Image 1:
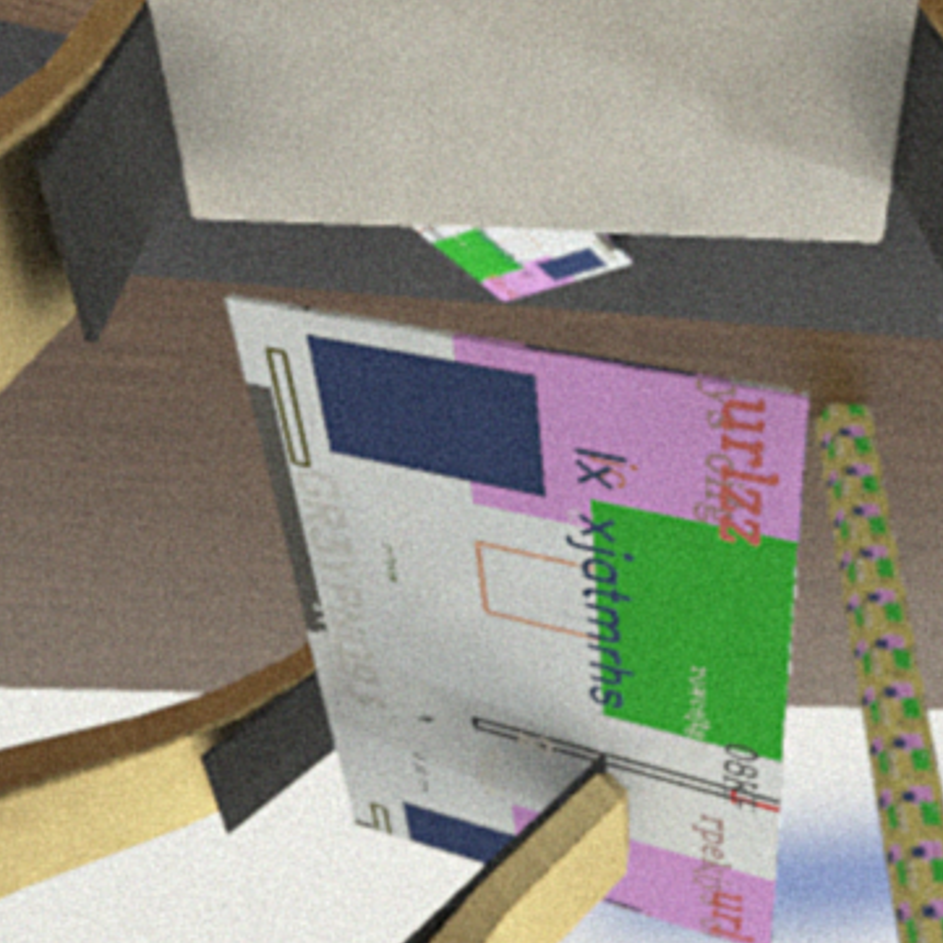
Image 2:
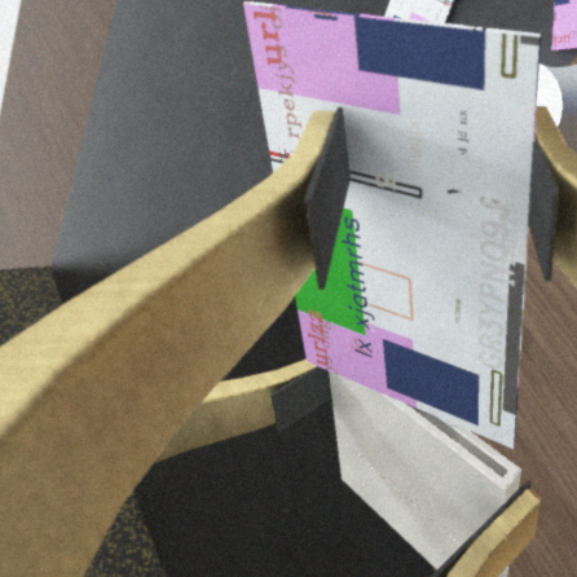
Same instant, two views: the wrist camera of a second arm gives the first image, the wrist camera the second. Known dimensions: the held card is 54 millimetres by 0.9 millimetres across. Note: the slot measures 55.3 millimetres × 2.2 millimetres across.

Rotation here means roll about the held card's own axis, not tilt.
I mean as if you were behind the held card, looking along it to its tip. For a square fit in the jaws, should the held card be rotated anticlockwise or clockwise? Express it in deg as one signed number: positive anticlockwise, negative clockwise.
29
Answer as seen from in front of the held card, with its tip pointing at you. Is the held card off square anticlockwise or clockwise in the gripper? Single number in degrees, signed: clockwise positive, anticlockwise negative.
-29
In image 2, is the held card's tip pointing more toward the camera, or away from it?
Away
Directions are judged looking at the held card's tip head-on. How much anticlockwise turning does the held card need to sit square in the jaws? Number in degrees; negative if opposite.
-29
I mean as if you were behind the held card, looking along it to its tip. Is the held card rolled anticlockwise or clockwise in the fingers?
Clockwise
